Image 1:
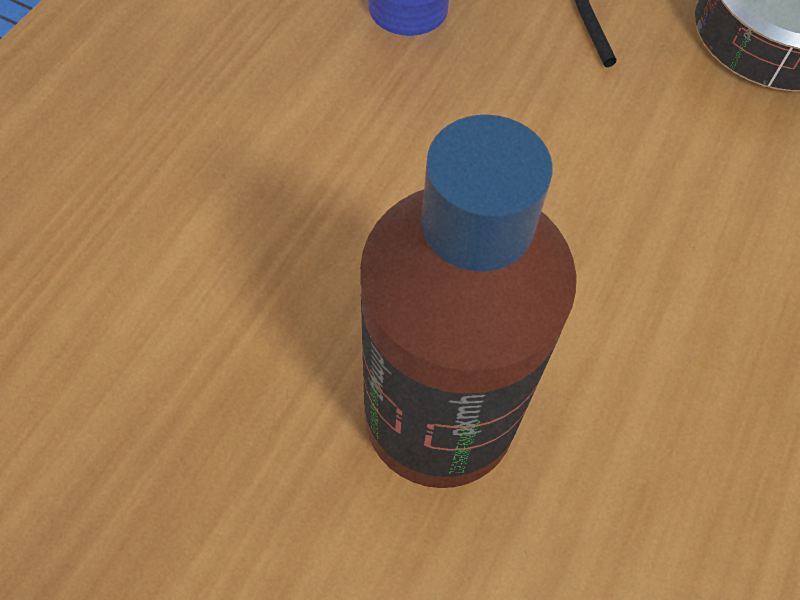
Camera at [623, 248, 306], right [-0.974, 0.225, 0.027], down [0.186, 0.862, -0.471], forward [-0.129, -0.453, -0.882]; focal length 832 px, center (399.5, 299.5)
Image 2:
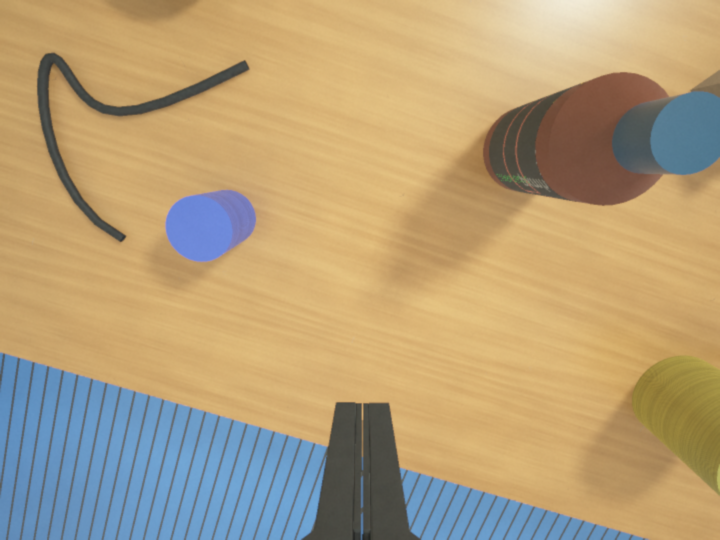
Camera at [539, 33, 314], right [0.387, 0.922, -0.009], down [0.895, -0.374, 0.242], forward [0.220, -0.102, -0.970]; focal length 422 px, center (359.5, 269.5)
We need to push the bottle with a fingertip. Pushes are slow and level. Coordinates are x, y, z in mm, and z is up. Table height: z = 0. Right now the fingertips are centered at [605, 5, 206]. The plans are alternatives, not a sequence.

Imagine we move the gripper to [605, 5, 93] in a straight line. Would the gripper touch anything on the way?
No.

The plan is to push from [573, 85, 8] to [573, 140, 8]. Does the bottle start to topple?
No
